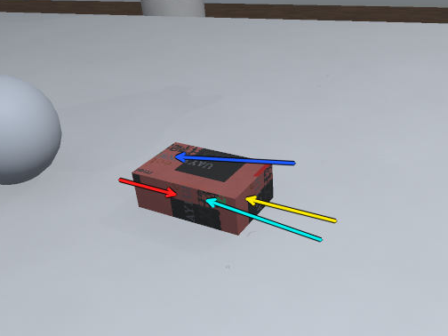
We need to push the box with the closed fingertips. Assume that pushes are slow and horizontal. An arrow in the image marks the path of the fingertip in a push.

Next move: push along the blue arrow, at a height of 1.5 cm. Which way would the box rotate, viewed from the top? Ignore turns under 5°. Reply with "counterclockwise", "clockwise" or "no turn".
counterclockwise
